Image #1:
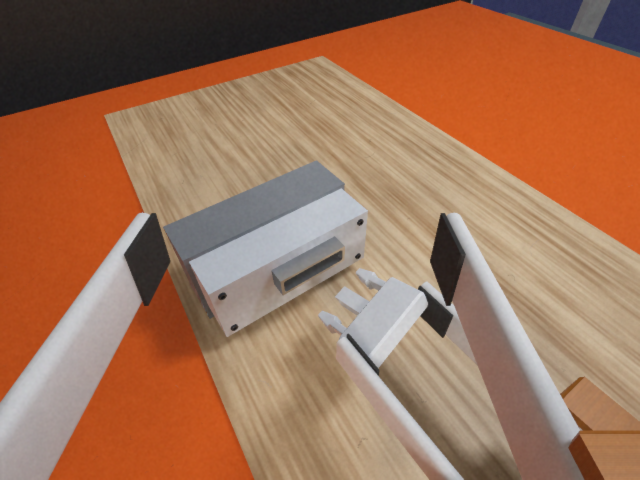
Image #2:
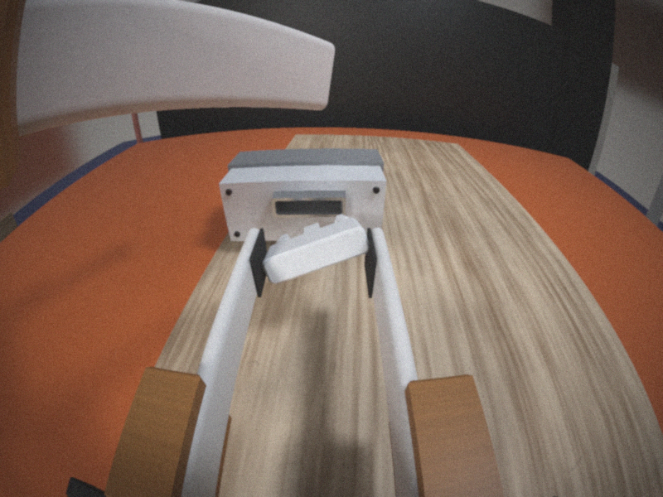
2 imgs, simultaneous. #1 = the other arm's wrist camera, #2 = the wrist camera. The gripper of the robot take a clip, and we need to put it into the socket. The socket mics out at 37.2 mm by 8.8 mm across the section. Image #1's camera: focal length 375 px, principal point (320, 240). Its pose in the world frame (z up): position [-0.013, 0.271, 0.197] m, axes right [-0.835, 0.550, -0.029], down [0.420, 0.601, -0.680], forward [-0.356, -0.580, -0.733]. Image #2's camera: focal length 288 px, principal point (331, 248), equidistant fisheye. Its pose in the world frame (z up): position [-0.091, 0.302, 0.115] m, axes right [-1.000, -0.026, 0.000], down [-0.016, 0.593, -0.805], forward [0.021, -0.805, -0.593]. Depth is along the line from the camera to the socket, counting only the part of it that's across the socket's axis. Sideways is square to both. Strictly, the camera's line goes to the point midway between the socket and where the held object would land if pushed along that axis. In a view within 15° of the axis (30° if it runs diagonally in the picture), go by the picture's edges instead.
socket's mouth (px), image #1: (314, 270)
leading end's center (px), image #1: (342, 295)
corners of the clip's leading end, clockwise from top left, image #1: (359, 267), (365, 276), (324, 323), (317, 315)
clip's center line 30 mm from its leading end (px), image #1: (384, 322)
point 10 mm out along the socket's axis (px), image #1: (325, 282)
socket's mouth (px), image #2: (308, 207)
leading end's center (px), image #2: (313, 232)
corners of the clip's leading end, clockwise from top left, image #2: (280, 235), (342, 213), (347, 228), (286, 250)
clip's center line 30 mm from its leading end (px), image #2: (315, 249)
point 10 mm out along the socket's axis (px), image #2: (307, 216)
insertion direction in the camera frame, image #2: [0.00, -0.59, 0.81]
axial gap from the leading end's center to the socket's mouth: 19.6 mm
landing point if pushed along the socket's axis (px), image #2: (315, 212)
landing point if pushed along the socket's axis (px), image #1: (320, 270)

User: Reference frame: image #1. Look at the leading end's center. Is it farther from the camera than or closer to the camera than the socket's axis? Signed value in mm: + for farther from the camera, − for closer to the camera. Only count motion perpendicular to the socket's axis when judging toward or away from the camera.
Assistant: 4.4

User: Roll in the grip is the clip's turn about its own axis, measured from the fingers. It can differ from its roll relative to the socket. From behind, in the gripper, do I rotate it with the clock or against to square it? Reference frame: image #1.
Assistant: with

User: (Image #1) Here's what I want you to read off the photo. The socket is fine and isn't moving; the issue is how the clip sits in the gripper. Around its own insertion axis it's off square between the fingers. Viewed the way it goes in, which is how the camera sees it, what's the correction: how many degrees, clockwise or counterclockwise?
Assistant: 19 degrees clockwise

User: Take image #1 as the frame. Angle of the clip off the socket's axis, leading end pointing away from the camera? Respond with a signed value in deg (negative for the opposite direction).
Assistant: 17

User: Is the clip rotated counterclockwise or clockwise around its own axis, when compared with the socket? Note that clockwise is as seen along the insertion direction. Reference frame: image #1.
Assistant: counterclockwise

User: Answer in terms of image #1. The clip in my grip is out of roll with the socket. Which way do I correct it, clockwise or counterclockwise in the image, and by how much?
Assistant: Clockwise, by 18°.

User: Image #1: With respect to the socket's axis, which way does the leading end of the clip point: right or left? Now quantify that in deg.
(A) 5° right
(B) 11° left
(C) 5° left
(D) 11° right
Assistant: B

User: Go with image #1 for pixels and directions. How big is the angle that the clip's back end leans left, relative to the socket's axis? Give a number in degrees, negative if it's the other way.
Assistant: -11

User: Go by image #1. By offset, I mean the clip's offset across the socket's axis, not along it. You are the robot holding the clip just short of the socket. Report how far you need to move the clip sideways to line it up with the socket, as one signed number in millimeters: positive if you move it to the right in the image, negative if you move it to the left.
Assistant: -2.2 mm
